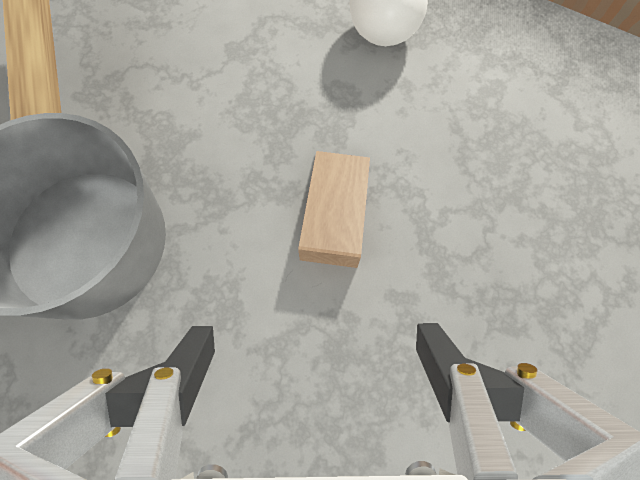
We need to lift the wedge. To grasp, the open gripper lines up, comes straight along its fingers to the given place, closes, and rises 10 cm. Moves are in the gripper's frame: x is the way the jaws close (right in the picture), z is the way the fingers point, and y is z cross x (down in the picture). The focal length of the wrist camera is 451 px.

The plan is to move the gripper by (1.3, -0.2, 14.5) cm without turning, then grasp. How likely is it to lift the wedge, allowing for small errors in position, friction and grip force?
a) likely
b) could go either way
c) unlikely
a

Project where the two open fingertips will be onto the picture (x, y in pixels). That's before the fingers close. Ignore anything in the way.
(283, 221) and (386, 220)

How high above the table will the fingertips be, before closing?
1.6 cm
